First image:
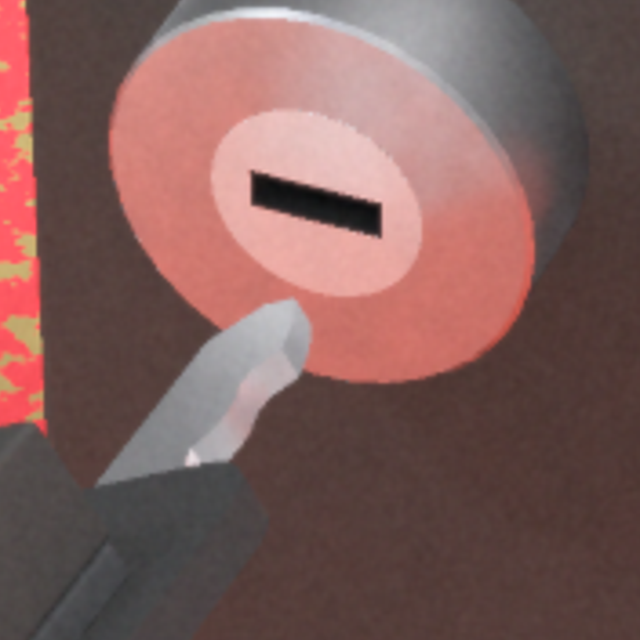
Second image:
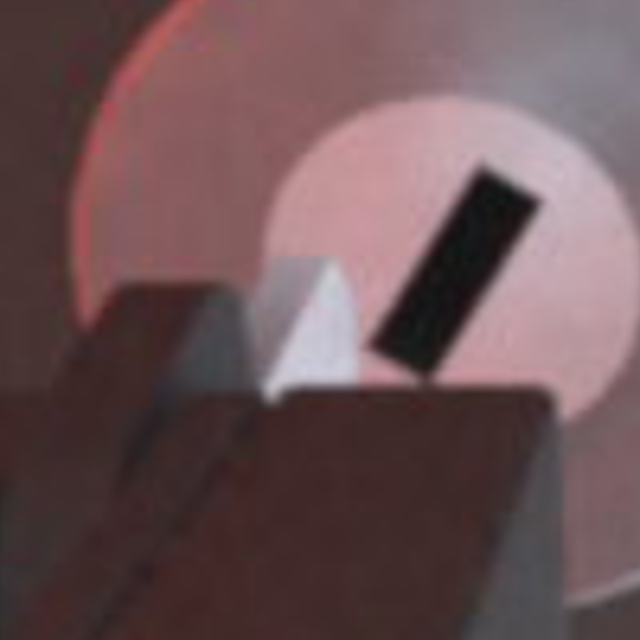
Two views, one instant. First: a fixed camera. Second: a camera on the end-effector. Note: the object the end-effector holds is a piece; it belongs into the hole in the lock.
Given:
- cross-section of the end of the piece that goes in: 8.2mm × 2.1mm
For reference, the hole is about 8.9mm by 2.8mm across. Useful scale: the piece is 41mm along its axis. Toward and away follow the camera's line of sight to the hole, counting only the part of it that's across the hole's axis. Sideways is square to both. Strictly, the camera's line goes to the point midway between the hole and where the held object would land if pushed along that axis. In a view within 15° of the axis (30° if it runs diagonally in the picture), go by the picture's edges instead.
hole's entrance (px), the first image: [316, 204]
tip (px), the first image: [287, 315]
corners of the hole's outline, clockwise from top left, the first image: [250, 169], [382, 203], [382, 238], [250, 204]
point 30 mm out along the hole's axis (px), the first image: [117, 499]
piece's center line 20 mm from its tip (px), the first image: [138, 509]
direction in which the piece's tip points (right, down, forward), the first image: [0.43, -0.56, 0.71]
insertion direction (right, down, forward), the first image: [0.38, -0.57, 0.73]
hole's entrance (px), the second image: [454, 274]
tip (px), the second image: [325, 334]
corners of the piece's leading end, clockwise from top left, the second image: [293, 302], [353, 302], [357, 366], [297, 366]
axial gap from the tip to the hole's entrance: 7.3 mm
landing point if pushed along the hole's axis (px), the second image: [366, 255]
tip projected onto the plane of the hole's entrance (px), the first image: [332, 247]
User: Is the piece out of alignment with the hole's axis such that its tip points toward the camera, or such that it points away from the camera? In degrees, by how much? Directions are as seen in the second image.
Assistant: away, 3°
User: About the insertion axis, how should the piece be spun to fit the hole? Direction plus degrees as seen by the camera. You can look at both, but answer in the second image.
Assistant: CW 33°
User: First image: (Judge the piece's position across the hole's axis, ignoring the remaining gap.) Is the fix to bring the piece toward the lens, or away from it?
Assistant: Toward the lens, 2.3 mm.
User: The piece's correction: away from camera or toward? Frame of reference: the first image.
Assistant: Toward the camera.
